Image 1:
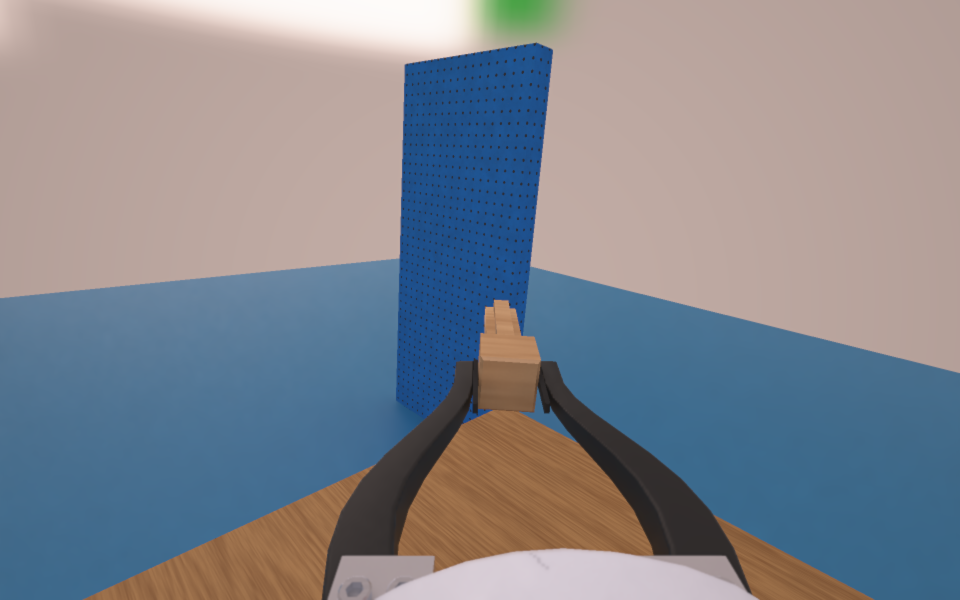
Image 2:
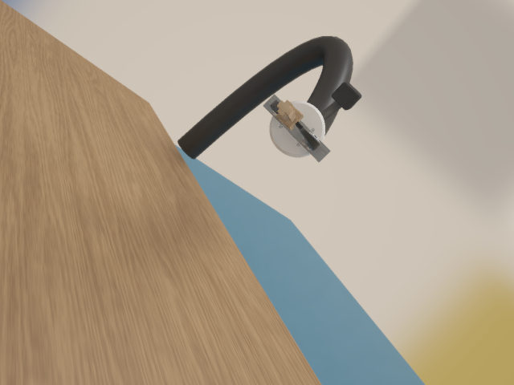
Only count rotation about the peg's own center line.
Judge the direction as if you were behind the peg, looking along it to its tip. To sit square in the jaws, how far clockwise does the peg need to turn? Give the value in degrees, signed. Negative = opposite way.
-4
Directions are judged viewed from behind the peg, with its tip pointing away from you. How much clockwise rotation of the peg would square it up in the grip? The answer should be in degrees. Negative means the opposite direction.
-4
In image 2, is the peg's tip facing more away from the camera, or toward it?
toward
